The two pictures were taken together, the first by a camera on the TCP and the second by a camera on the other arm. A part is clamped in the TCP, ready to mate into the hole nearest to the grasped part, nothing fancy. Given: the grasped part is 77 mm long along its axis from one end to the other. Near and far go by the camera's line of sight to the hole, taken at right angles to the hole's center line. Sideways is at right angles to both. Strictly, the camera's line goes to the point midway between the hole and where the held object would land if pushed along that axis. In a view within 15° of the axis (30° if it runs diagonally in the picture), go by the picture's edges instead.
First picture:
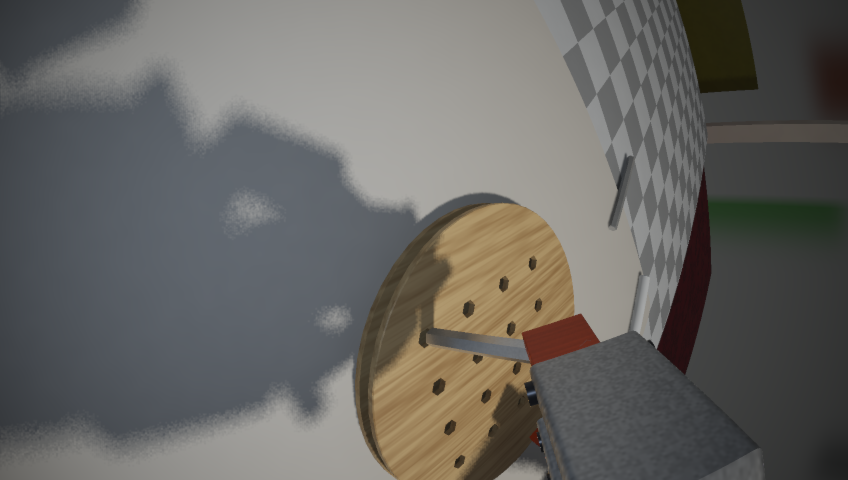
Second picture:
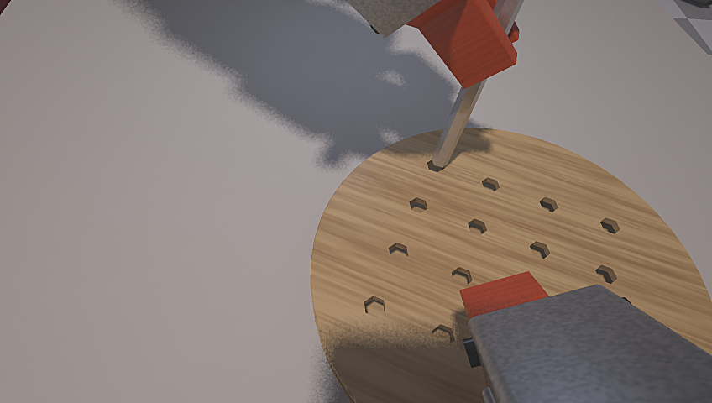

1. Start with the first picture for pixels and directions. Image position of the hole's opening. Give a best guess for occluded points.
(425, 338)
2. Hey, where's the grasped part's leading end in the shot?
(431, 336)
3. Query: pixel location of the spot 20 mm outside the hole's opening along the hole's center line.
(466, 351)
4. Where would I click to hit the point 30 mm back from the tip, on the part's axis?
(499, 347)
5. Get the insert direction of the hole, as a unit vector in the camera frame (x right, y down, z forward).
[-0.66, -0.05, 0.75]
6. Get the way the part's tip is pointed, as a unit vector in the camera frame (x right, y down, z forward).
[-0.70, 0.05, 0.72]
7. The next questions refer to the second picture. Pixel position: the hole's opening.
(435, 165)
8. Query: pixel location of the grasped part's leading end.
(439, 162)
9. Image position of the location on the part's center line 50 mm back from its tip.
(486, 55)
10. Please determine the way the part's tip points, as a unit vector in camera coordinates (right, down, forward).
[-0.15, 0.59, 0.79]
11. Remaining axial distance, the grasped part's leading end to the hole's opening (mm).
2.0 mm
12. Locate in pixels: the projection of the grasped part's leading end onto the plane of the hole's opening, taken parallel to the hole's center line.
(438, 165)
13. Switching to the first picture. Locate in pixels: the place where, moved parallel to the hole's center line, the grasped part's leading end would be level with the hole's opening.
(427, 335)
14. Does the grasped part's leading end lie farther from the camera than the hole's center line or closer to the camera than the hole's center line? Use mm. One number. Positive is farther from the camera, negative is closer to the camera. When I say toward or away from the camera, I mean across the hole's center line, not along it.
+0.3
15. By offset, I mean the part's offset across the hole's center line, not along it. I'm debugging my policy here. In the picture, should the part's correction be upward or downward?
Downward
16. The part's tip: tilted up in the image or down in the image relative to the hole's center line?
down
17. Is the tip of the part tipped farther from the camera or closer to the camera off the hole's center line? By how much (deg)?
0 degrees
